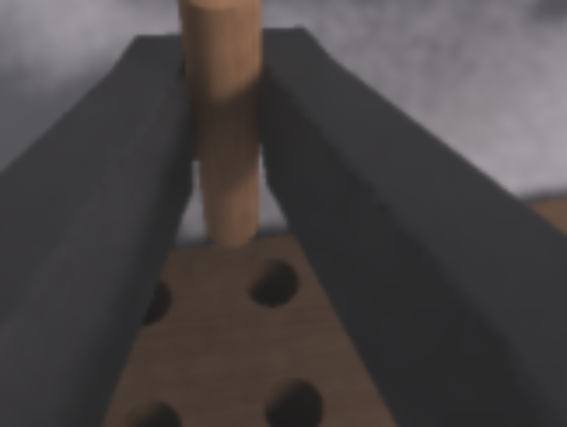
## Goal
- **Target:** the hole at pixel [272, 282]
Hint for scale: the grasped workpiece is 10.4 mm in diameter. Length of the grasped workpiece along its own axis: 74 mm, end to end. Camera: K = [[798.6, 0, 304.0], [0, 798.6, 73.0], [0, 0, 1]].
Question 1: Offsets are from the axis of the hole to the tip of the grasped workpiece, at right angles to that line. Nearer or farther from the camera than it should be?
nearer

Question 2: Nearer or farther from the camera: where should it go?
farther

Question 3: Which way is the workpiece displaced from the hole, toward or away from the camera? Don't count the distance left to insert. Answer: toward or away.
toward

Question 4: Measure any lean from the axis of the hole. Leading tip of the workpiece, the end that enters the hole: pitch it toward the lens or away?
Toward the lens

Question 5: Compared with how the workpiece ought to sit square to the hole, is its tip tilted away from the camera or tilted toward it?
Away from the camera

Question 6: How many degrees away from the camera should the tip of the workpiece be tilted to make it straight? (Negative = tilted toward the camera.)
-10.2°

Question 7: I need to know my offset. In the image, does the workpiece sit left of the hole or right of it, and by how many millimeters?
Left of it, 8 mm

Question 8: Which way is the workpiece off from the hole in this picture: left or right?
left
